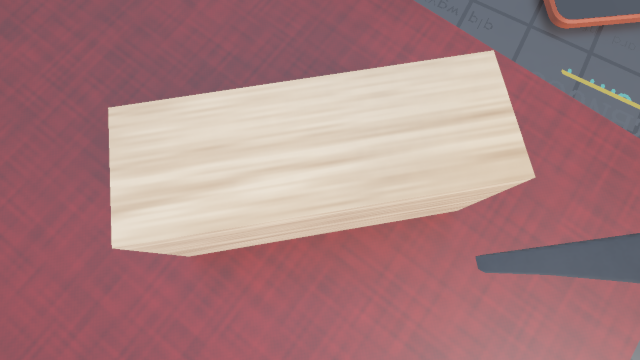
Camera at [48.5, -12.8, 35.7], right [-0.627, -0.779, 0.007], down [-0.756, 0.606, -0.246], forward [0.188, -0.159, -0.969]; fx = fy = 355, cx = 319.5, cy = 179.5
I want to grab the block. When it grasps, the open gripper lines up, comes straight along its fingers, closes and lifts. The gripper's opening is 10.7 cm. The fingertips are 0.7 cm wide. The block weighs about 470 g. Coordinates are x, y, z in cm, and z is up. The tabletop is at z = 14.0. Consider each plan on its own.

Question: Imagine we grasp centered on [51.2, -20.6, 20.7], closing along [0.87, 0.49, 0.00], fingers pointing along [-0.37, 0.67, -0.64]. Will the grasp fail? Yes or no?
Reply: Yes

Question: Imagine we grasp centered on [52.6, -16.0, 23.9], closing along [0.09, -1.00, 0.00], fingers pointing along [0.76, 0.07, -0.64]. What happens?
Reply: The fingers miss it, and close on air.

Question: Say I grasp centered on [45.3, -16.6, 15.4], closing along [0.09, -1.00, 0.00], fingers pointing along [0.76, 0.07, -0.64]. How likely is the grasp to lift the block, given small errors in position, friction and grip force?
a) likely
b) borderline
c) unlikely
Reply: c

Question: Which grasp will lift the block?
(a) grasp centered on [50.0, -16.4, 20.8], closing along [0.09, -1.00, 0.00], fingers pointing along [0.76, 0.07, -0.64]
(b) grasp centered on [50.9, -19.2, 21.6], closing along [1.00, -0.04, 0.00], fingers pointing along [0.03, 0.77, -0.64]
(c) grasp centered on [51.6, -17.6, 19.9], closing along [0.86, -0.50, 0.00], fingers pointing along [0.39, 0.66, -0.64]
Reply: (c)
